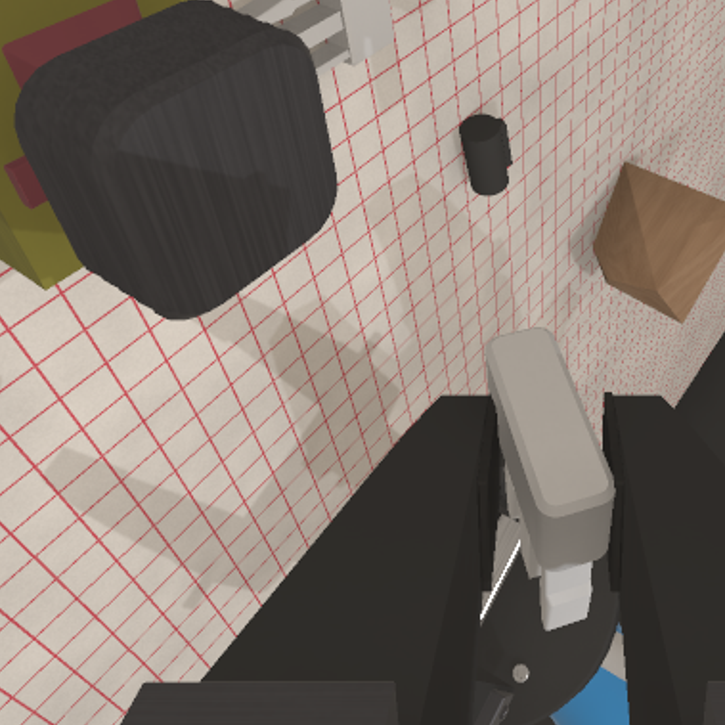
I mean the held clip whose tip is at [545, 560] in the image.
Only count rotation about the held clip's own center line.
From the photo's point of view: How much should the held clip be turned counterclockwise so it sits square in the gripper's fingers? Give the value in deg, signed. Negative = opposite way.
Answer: -18
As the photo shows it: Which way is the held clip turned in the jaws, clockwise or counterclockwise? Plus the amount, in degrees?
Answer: Counterclockwise, 18°
